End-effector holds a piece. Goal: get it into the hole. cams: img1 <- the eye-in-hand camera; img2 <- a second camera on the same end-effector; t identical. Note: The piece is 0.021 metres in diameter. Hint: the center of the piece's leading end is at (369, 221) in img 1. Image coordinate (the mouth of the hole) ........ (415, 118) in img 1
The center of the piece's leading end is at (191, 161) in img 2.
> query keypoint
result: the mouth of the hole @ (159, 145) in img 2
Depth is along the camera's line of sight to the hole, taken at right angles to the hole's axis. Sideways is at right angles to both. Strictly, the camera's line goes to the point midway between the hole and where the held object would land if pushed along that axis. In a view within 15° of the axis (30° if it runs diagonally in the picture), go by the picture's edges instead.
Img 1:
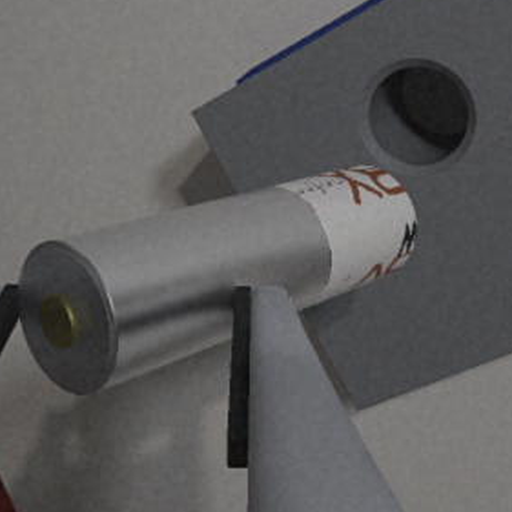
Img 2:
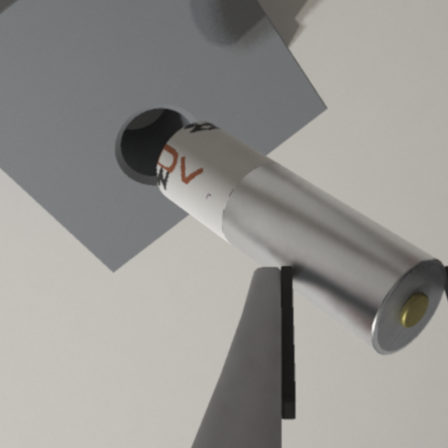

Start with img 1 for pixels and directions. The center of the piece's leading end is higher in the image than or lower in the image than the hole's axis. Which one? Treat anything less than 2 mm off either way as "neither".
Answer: lower
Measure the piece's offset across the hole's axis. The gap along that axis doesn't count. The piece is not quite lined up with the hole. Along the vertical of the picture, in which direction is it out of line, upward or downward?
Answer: Downward
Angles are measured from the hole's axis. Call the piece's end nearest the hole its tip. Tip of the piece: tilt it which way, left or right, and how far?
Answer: 21° to the left
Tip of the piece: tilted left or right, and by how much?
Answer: Right by 21°
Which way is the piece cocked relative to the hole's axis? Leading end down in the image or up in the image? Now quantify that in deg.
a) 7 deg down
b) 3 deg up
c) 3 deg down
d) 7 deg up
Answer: c
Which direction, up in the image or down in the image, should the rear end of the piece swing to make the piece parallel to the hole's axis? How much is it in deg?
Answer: down, 3 deg
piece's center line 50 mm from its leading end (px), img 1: (173, 284)
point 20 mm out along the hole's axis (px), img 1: (394, 138)
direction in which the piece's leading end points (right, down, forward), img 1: [0.65, -0.17, 0.74]
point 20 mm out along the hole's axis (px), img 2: (177, 178)
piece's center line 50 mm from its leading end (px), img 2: (336, 258)
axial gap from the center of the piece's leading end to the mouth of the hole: 35.0 mm
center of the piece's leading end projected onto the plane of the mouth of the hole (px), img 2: (158, 105)
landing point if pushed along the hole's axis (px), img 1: (409, 174)
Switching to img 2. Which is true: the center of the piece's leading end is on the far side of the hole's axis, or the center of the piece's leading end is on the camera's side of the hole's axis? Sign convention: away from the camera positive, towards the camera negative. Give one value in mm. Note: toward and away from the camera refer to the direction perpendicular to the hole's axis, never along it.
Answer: -11.3
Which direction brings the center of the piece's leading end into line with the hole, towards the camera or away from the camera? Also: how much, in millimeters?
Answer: away, 11.3 mm
